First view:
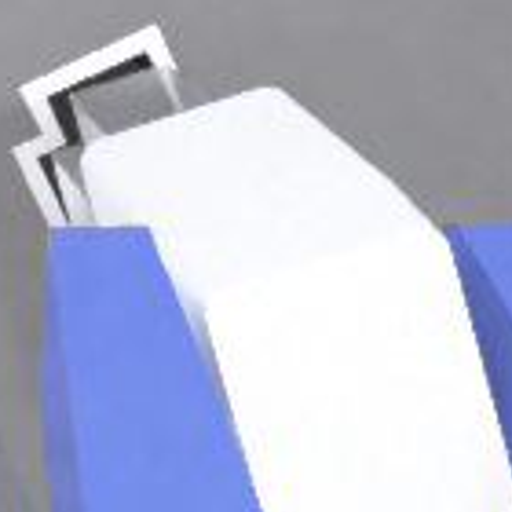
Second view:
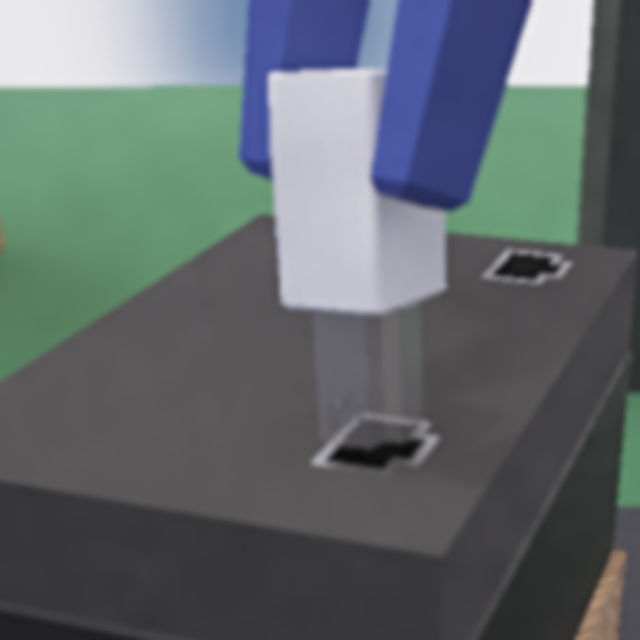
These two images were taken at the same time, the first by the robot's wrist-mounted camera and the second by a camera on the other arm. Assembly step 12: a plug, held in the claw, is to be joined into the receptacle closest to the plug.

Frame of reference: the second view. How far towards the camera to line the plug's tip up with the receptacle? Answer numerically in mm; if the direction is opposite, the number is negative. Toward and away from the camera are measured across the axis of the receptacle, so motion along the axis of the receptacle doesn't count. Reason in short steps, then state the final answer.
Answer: The second view: tip at (371, 433), receptacle at (372, 443)
The first view: tip at (142, 162), receptacle at (137, 159)
Let g be the gap along the axis, d the offset away from the second view's camera, and s the offset to the right in the second view
s ≈ -0.1 mm
In the second view it looks 1.1 mm out along the axis: 0.9 g + 0.43 d = 1.1
In the first view it looks 0.3 mm out along the axis: 0.25 g + 0.95 d + 0.19 s = 0.3
Solving: g = 1.2 mm, d = 0.0 mm
=> 0.0
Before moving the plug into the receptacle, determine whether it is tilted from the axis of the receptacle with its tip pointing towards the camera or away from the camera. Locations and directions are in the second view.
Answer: Towards
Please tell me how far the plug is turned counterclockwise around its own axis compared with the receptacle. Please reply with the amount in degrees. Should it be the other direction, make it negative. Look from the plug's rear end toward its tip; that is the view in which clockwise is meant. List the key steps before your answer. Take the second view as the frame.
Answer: Across its tip, its midline runs from (339, 429) to (404, 438)
Matched to the receptacle, that would run from (336, 430) to (407, 436)
So it's rolled about 9° clockwise
=> -9
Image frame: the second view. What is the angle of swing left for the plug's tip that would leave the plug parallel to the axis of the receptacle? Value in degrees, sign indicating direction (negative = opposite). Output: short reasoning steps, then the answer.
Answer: Tip at (371, 433)
30 mm back along its center line: (360, 154)
If it were straight, that would be at (361, 161)
The difference has a component of 1.4 px left
At about 9.68 px/mm, that's 1.4 / 9.68 = 0.1 mm
Its rear end leans asin(0.1 / 30) = 0° that way
=> 0
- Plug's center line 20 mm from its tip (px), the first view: (243, 276)
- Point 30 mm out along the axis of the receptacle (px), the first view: (227, 280)
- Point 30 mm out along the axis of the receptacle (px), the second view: (363, 174)
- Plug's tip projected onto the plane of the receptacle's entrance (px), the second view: (371, 442)
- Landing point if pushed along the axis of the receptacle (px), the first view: (139, 159)
